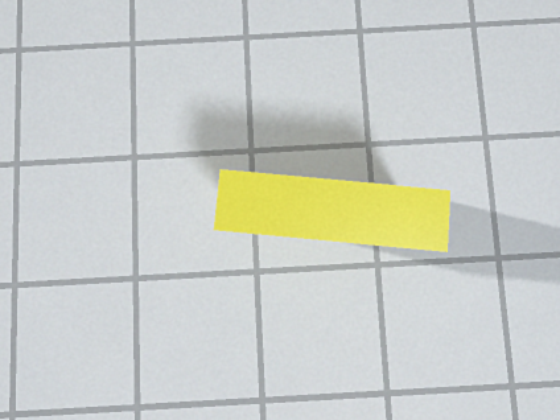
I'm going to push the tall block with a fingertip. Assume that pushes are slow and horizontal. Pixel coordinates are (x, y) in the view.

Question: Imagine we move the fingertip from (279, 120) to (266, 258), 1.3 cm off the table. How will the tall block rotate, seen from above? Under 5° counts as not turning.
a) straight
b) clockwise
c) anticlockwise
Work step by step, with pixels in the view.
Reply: In the view, it goes mostly down.
The center of mass is at (324, 205).
The push's line passes left of the center of mass.
Pushing down, left of the center of mass, turns it counterclockwise.
Answer: c
